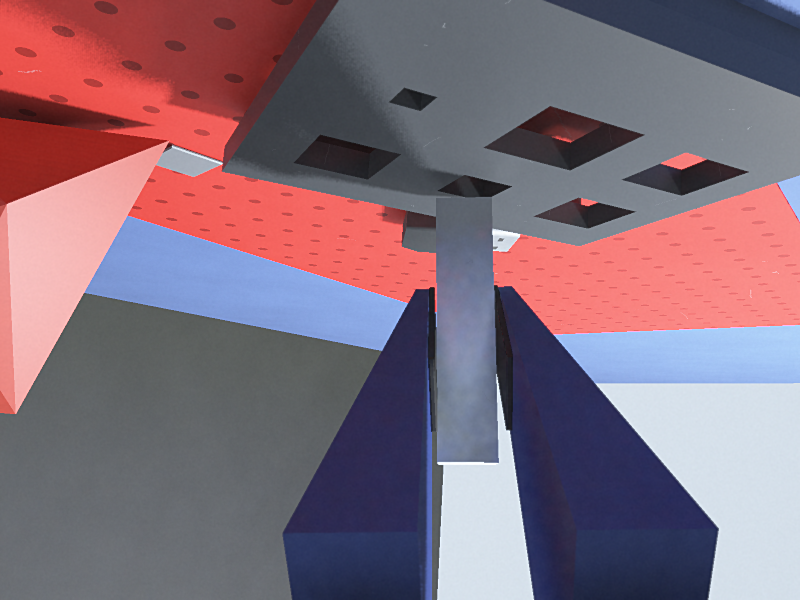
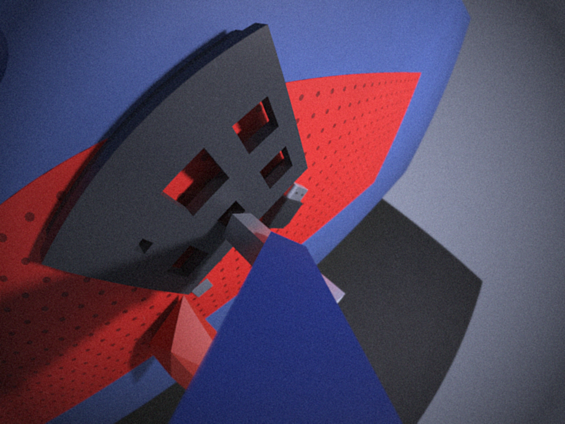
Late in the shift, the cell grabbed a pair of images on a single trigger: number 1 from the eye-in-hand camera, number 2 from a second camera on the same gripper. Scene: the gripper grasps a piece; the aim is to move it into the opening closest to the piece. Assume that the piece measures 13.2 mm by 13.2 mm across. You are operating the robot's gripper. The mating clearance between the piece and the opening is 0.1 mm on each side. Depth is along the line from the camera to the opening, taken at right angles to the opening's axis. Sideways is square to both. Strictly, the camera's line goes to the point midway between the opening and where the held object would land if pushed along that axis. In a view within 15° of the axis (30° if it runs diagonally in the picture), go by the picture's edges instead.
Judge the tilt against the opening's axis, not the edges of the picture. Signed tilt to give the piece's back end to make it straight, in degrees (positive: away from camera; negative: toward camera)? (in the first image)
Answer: +3.5°

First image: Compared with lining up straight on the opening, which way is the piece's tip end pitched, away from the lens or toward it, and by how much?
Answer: Away from the lens, 3.5°

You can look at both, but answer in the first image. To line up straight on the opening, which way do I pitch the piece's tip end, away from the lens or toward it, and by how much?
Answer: Toward the lens, 3.5°

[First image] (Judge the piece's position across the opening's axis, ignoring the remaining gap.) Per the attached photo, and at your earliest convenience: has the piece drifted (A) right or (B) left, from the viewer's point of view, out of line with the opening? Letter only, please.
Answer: B

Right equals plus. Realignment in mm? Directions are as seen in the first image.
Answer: 2.5 mm

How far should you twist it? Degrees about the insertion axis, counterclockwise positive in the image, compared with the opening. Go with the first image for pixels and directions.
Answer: -29.8

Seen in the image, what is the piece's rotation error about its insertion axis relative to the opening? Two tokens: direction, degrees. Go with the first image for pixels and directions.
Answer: anticlockwise 29.8

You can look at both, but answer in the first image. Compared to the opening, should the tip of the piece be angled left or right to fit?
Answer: Right.

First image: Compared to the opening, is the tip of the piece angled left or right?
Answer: Left.

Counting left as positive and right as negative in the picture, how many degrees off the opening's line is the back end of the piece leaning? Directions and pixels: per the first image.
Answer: -3.3°

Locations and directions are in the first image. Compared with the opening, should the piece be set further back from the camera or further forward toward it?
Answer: Further forward

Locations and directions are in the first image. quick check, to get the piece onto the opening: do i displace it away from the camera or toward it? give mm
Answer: toward the camera, 1.2 mm

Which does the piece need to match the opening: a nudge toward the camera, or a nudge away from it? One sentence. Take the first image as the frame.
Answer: It needs a nudge toward the camera.
